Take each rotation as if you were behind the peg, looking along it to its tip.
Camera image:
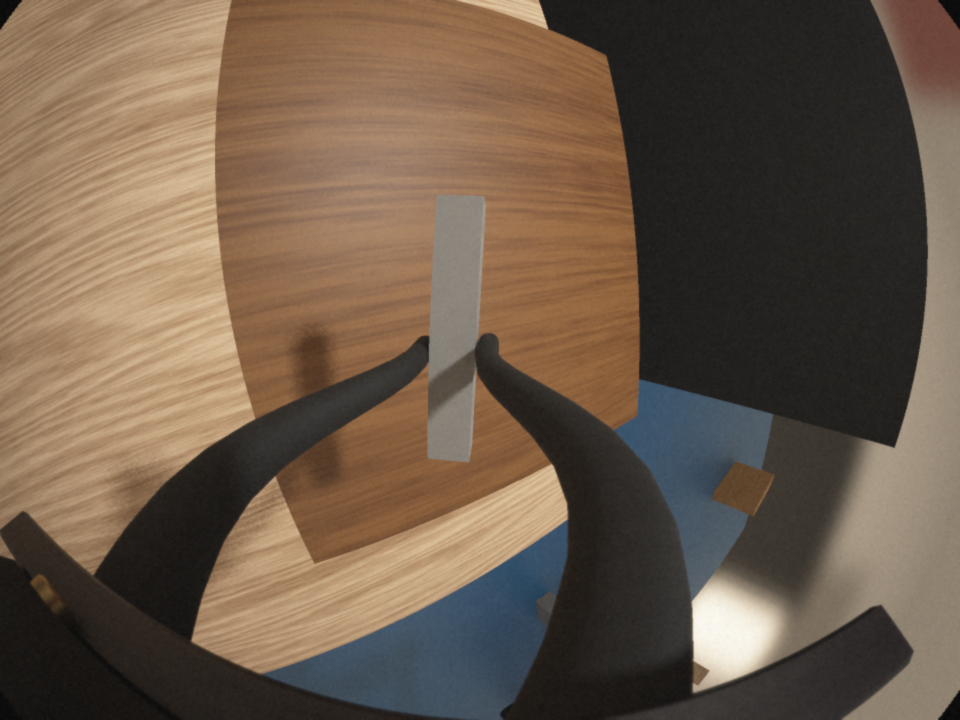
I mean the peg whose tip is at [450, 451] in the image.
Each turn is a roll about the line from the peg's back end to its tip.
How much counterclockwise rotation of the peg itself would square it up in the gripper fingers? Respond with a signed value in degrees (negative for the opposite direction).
-0.2
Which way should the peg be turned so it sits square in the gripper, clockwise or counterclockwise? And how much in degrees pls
0.2° clockwise
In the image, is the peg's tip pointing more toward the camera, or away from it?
away
